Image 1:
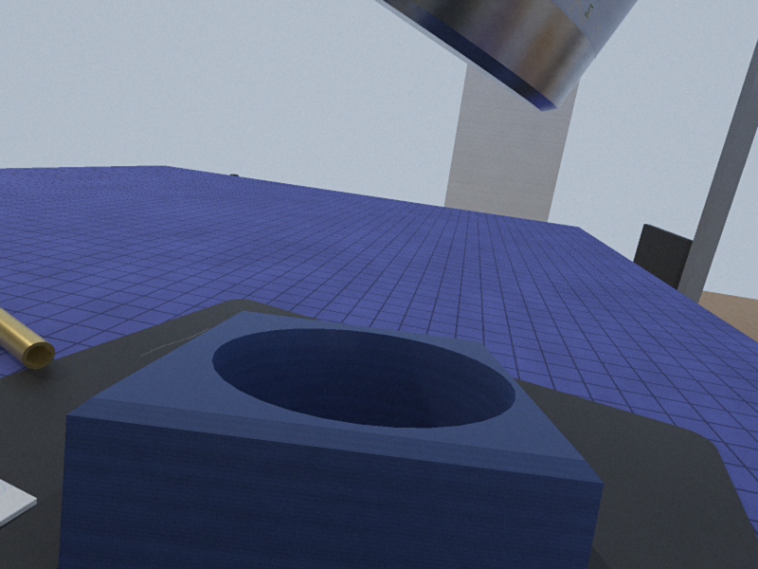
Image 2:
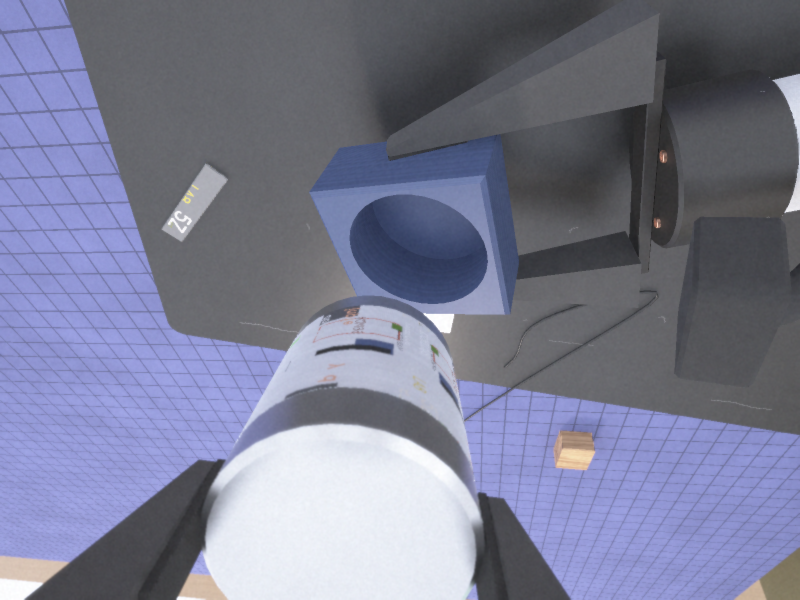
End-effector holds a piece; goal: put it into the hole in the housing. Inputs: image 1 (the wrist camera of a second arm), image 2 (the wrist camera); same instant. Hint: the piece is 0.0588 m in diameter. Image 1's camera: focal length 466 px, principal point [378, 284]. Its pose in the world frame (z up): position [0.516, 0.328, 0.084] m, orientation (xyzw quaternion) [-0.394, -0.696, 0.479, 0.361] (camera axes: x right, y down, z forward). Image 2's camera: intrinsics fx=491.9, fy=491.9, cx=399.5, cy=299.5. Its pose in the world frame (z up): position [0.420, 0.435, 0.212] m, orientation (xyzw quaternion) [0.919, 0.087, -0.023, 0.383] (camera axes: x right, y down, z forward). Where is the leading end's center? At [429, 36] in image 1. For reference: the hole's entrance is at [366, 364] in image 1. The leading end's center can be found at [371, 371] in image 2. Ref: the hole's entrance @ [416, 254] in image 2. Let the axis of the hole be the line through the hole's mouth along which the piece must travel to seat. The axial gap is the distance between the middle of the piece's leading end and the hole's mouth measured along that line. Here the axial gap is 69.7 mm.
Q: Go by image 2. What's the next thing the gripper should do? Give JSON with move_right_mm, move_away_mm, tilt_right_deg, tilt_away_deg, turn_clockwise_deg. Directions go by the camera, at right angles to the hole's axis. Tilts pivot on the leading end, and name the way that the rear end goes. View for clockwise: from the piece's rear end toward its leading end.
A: {"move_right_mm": 0.4, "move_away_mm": 4.7, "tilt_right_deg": -5, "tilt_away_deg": 31, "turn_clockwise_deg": 0}
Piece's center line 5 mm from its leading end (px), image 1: [443, 11]
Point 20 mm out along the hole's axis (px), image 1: [377, 275]
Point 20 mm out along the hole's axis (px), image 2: [405, 284]
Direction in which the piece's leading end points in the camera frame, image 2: [0.02, -0.32, 0.95]
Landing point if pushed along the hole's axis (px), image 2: [418, 247]
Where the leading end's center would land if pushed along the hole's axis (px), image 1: [384, 369]
